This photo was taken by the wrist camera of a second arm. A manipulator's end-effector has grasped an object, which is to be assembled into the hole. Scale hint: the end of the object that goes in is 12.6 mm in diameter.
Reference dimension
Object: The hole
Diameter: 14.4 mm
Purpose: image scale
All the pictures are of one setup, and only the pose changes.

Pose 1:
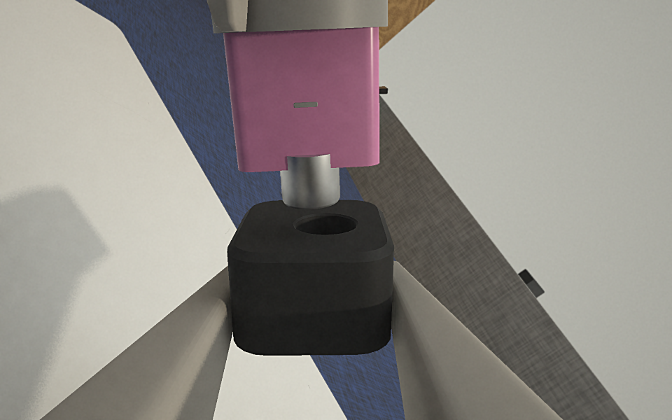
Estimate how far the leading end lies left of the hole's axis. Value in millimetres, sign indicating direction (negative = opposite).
3.2
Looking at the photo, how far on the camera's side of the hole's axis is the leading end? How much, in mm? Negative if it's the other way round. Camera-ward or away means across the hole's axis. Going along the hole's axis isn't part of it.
5.5
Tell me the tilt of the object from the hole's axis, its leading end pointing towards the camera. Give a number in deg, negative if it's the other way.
-3
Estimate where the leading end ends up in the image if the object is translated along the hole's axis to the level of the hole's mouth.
[311, 231]
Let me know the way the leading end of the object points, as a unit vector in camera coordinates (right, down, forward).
[0.04, 0.94, 0.35]

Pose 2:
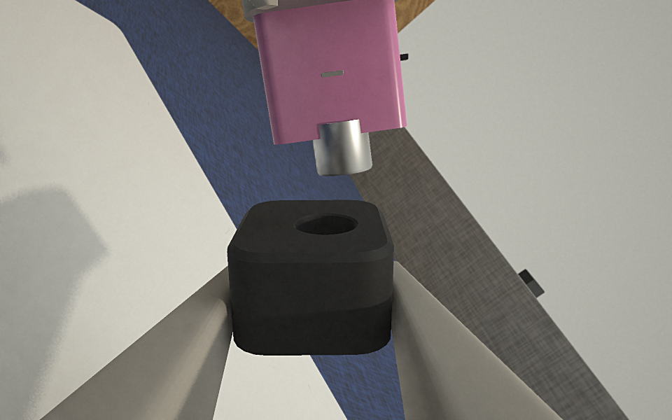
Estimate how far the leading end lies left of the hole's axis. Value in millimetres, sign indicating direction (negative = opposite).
-4.5
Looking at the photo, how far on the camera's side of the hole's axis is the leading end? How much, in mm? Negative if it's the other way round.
-0.3
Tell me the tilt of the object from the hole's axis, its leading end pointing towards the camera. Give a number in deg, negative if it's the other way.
5
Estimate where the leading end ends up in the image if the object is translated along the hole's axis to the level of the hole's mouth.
[344, 222]
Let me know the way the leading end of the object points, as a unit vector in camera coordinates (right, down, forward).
[0.14, 0.97, 0.22]

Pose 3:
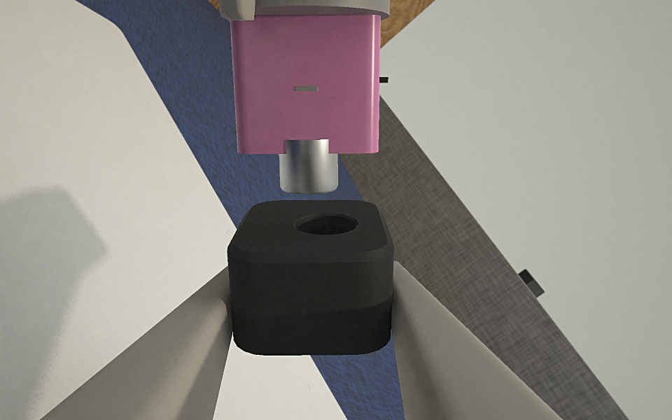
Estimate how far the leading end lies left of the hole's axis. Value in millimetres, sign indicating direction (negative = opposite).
3.6
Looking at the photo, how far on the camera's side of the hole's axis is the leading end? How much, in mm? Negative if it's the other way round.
4.7
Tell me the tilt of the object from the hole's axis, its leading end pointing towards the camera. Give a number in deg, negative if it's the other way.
2
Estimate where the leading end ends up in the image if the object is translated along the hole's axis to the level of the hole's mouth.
[309, 230]
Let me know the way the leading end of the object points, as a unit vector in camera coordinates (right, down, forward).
[0.00, 0.96, 0.26]

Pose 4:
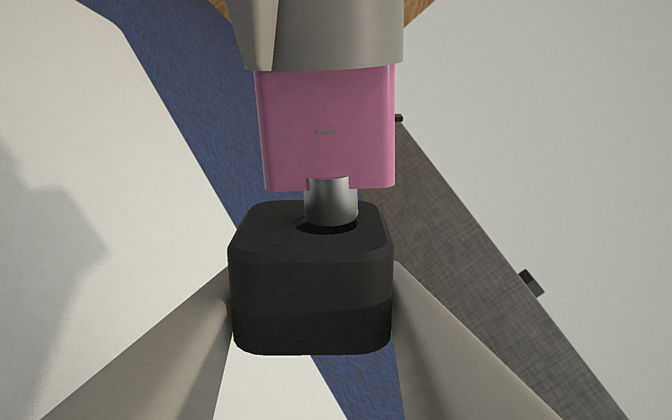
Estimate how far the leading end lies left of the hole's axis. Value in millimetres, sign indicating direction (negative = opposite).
-1.4
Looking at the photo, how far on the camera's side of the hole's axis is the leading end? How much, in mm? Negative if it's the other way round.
-1.8
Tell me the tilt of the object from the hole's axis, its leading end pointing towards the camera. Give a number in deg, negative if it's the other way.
-3
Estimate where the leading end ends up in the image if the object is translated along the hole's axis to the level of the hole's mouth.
[331, 220]
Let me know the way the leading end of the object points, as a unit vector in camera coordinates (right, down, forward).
[0.04, 0.93, 0.36]

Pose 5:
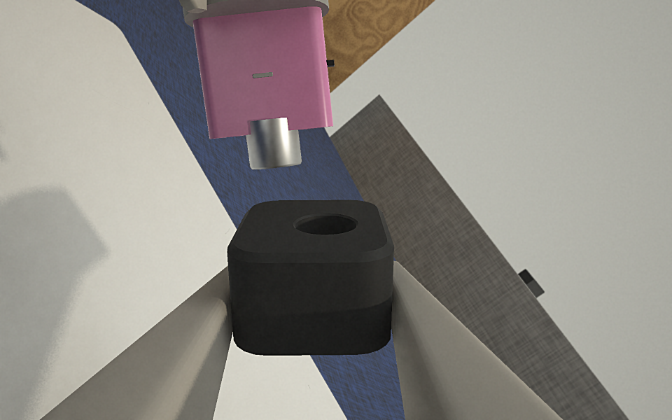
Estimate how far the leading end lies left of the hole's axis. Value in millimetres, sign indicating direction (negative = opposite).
11.5
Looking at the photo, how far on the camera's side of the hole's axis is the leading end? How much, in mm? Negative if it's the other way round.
-9.8
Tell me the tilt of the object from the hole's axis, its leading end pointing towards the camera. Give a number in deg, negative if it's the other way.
9
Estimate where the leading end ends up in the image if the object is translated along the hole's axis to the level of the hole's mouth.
[278, 211]
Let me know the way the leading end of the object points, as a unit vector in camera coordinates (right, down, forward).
[0.10, 0.98, 0.16]

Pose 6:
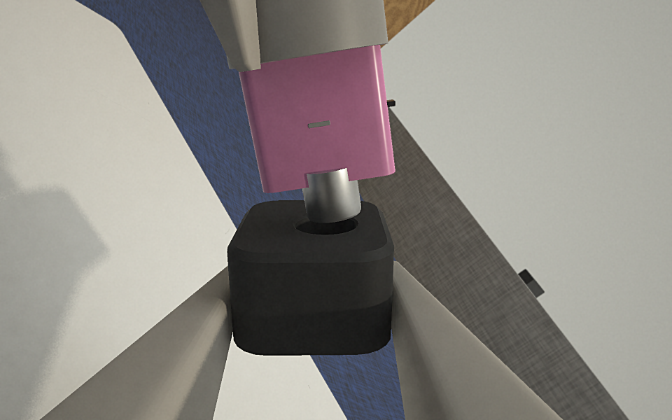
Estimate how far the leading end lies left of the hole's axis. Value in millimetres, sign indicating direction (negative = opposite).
-2.1
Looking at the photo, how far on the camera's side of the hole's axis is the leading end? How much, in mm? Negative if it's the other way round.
1.5
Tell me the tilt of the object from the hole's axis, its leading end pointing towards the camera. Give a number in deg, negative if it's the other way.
1
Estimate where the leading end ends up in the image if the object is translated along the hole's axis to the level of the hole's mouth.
[334, 225]
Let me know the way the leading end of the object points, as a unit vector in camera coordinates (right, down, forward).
[0.15, 0.94, 0.29]

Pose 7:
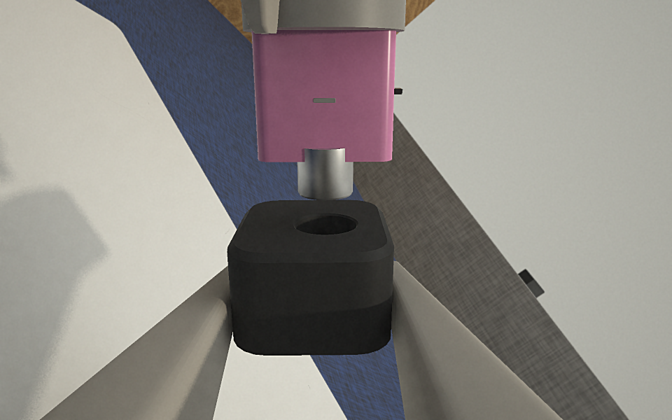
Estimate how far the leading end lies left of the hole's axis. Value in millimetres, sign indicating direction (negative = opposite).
0.0
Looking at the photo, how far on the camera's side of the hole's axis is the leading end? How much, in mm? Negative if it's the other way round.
0.0
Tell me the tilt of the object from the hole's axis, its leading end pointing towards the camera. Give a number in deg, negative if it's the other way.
0
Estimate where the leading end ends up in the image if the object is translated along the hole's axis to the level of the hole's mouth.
[325, 223]
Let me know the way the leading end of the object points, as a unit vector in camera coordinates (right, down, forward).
[0.00, 0.95, 0.30]

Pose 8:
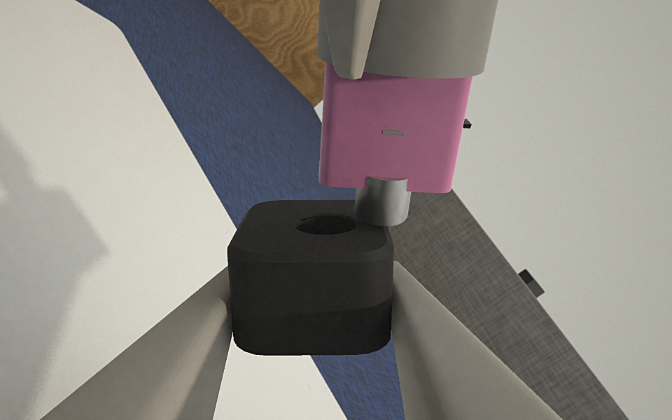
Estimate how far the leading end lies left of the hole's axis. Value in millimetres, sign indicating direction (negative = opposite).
-12.8
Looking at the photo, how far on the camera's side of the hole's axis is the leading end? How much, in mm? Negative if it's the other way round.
-0.8
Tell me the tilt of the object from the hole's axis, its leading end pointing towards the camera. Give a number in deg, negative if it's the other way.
-9
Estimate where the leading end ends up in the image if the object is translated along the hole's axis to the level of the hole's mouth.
[380, 222]
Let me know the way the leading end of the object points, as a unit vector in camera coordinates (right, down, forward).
[-0.07, 0.89, 0.45]
